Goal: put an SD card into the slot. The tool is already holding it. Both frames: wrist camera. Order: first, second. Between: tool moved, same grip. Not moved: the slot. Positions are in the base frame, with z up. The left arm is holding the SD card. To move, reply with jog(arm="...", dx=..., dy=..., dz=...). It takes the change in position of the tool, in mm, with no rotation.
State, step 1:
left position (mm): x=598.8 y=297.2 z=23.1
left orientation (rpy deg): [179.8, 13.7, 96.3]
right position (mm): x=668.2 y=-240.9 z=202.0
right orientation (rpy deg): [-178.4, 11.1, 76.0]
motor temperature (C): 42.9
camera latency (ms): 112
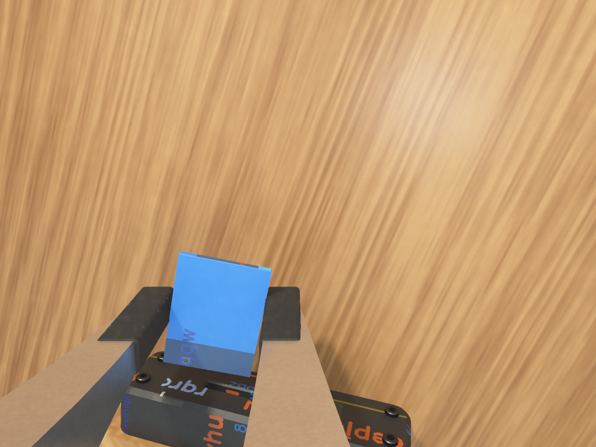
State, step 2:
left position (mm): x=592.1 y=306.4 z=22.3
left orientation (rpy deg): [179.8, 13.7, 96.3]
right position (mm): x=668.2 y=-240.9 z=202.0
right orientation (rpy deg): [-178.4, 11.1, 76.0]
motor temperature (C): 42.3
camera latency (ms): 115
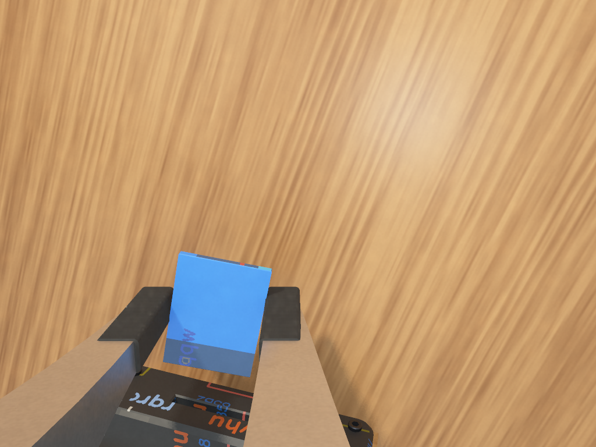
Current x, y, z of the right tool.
x=668.2 y=-240.9 z=202.0
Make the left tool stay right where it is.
jog(arm="left", dx=0.0, dy=0.0, dz=0.0)
